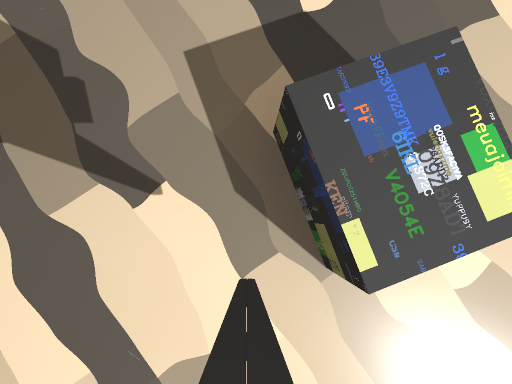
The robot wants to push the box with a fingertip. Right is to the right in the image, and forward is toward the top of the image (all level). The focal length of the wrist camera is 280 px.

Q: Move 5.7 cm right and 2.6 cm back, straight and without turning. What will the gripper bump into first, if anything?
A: Nothing

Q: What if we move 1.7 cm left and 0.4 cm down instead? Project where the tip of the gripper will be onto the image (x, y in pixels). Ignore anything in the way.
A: (209, 282)

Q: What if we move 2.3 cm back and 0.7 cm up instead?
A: (246, 345)

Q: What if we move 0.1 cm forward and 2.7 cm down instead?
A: (247, 270)

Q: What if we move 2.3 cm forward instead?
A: (247, 230)

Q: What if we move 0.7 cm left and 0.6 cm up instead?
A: (229, 285)

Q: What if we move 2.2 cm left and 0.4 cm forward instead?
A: (197, 273)

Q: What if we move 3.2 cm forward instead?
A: (247, 210)
